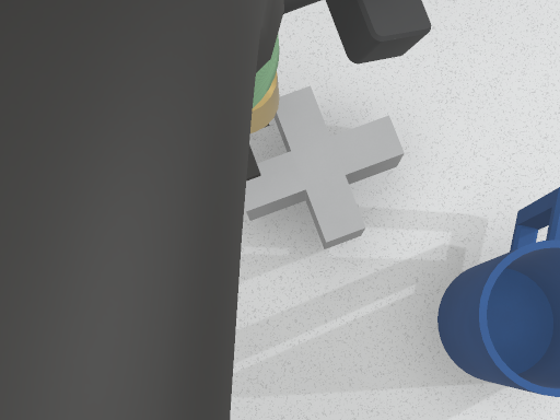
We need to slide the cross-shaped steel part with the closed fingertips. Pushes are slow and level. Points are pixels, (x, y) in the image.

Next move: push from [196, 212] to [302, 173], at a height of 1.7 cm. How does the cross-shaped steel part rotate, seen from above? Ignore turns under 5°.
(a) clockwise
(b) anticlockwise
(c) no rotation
c
